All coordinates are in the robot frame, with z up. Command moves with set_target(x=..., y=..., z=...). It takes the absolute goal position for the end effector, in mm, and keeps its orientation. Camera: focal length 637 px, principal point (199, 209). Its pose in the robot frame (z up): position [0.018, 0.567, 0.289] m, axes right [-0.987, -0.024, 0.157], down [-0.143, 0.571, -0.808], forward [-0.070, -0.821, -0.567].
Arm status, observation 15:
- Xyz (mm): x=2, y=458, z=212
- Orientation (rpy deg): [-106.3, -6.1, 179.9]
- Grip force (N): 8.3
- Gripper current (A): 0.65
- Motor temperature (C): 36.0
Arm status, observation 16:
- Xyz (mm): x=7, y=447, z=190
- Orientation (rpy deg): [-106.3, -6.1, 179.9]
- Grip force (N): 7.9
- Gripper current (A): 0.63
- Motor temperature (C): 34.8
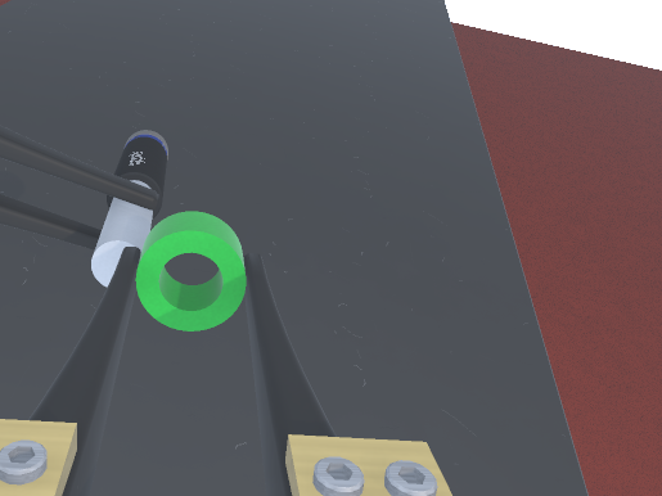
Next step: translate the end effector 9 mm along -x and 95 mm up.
set_target(x=-2, y=447, z=285)
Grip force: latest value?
7.9 N
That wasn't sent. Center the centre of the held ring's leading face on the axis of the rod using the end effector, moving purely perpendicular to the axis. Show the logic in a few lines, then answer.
Now at x=7, y=447, z=190
Move by x=18, y=2, z=-5
x: 7 + 18 = 25
y: 447 + 2 = 449
z: 190 - 5 = 185
=> set_target(x=25, y=449, z=185)
